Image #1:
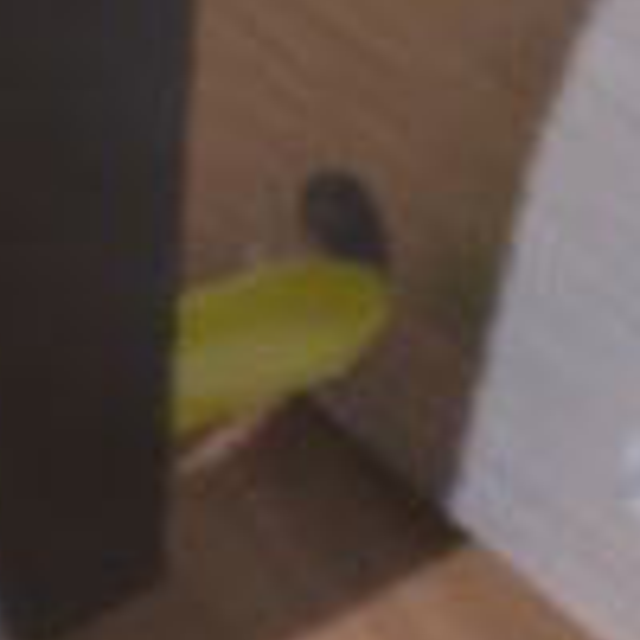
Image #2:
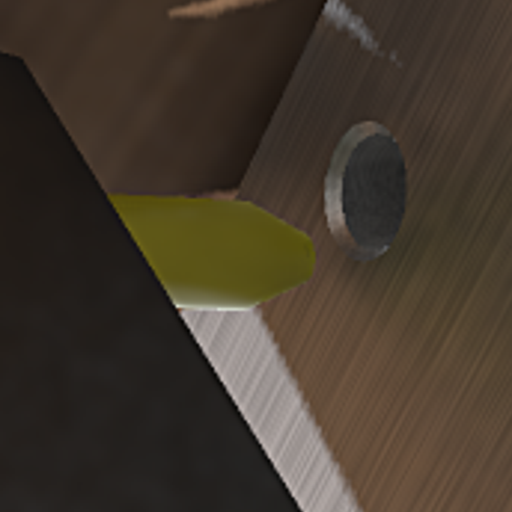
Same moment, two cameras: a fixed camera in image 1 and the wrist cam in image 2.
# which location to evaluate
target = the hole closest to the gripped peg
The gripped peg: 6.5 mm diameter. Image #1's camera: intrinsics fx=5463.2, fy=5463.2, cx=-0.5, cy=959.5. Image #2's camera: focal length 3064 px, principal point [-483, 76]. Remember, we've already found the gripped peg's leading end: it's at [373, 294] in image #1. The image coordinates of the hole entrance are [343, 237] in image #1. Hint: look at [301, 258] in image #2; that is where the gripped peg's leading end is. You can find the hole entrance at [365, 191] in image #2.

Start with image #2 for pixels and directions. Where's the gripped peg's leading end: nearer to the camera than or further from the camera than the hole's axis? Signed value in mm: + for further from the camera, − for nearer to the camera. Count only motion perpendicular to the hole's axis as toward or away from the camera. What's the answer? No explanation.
+3.3
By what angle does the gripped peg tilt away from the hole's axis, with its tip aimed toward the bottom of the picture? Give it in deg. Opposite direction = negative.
-1
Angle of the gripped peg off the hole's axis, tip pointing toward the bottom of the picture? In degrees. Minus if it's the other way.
-1
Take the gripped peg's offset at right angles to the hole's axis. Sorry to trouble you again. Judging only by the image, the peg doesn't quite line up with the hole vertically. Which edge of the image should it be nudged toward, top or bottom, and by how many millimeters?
Top, 4.1 mm
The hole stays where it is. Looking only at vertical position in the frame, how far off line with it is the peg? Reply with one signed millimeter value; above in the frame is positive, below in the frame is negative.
-4.1 mm
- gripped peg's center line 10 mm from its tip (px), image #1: [221, 349]
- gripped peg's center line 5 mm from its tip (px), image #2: [224, 254]
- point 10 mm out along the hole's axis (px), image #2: [213, 181]
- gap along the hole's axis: 1.9 mm
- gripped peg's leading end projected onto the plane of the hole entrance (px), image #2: [329, 260]
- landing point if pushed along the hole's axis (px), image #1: [401, 286]
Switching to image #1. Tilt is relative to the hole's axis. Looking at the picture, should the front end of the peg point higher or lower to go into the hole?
lower
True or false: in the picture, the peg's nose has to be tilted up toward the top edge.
False
